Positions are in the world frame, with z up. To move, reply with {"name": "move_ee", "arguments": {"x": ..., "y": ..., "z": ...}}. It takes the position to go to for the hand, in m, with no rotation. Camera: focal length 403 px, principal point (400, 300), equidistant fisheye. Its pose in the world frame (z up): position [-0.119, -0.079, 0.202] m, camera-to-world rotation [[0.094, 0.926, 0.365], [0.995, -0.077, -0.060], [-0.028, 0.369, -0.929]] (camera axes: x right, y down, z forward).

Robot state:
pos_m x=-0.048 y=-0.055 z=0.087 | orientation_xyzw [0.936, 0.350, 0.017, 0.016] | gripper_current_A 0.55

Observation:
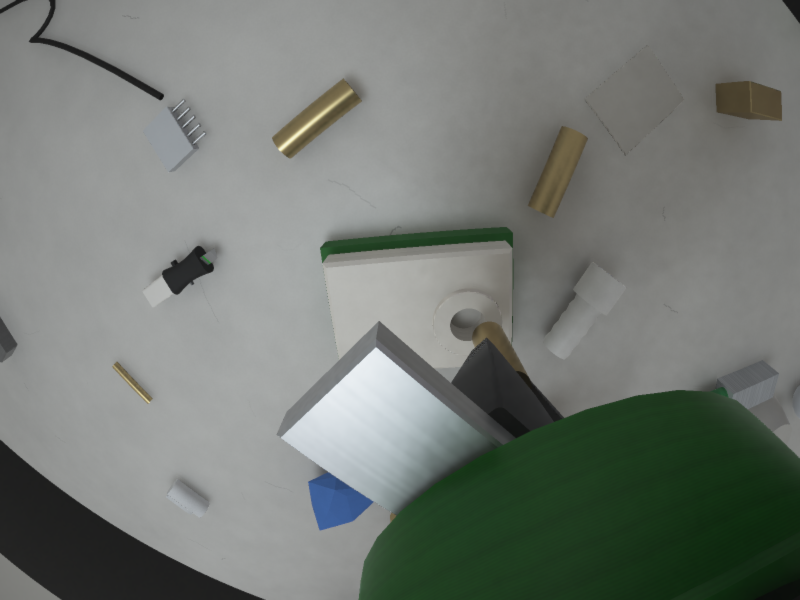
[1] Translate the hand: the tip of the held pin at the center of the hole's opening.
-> {"name": "move_ee", "arguments": {"x": -0.050, "y": -0.062, "z": 0.079}}
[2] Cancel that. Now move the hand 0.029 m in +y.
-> {"name": "move_ee", "arguments": {"x": -0.048, "y": -0.026, "z": 0.087}}
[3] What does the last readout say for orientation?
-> [0.936, 0.350, 0.017, 0.016]
